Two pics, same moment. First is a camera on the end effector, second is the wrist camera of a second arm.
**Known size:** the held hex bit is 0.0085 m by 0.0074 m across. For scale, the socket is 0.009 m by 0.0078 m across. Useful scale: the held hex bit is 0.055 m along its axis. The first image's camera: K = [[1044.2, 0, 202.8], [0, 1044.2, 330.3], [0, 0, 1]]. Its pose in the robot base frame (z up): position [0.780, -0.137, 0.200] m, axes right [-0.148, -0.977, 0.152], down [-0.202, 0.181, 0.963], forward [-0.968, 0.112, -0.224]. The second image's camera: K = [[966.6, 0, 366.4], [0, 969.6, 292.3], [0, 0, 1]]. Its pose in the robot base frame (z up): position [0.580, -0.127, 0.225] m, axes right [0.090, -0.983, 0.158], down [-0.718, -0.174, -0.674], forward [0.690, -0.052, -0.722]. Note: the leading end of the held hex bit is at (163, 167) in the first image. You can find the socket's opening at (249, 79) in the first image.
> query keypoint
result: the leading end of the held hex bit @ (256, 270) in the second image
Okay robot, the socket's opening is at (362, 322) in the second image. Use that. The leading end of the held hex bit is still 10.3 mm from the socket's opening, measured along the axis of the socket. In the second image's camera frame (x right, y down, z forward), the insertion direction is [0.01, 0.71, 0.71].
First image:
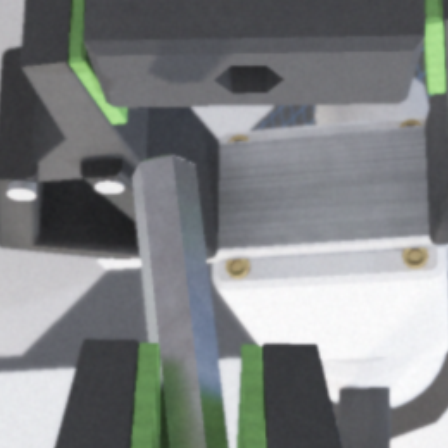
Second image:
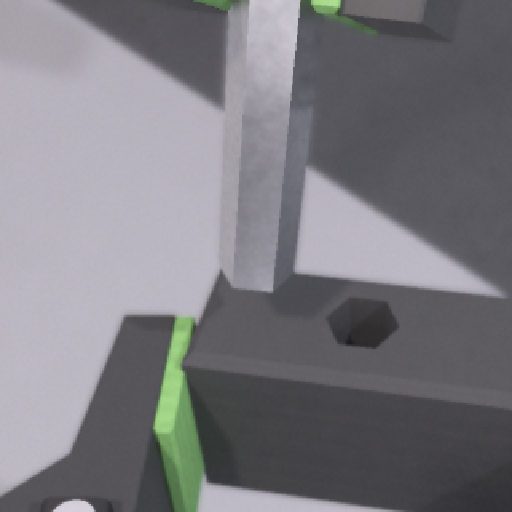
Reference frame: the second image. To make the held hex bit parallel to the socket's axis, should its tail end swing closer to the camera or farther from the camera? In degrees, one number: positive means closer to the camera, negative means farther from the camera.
2
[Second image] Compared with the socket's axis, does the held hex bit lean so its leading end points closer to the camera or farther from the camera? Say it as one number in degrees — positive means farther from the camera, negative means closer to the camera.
-2
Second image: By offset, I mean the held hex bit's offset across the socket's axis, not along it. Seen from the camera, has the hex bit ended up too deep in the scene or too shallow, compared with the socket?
Too shallow
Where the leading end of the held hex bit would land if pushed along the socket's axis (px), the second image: (263, 333)
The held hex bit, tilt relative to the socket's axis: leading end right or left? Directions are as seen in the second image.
Left
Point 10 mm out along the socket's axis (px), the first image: (248, 153)
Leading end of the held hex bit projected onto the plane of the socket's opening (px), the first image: (165, 94)
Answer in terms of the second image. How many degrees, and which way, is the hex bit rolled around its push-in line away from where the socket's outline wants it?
9° counterclockwise.
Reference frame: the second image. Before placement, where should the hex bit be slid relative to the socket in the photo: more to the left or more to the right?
It should be slid more to the right.
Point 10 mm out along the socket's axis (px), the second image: (361, 260)
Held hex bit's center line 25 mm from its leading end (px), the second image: (271, 69)
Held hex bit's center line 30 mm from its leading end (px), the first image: (188, 390)
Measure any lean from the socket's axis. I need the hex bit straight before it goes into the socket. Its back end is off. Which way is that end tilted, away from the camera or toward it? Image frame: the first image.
Toward the camera.
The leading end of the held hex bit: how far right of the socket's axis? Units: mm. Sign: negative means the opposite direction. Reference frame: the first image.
-10.9
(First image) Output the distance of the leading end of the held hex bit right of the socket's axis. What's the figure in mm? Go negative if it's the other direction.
-10.9
